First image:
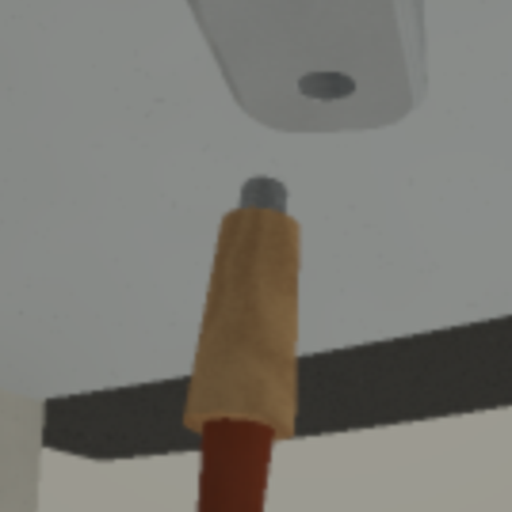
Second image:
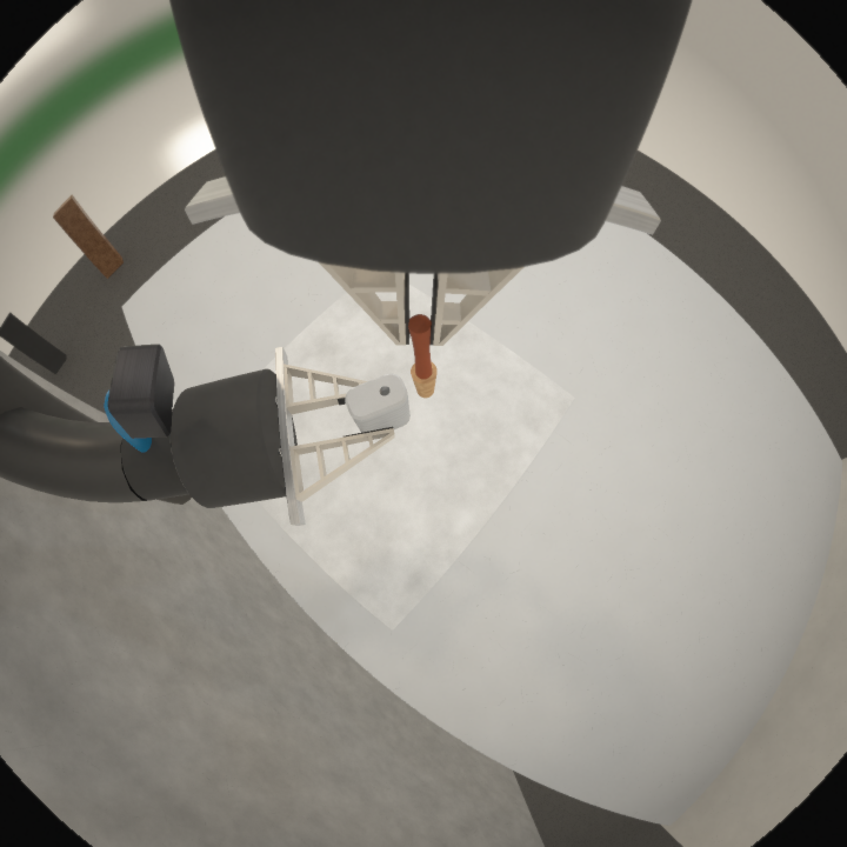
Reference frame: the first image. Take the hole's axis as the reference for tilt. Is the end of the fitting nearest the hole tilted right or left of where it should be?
right
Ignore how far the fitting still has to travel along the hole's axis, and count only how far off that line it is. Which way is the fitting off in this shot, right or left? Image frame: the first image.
It's off to the left.
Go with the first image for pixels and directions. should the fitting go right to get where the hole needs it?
yes
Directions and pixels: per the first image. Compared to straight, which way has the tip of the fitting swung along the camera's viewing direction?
Away from the camera
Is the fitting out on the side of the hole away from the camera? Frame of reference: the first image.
Yes
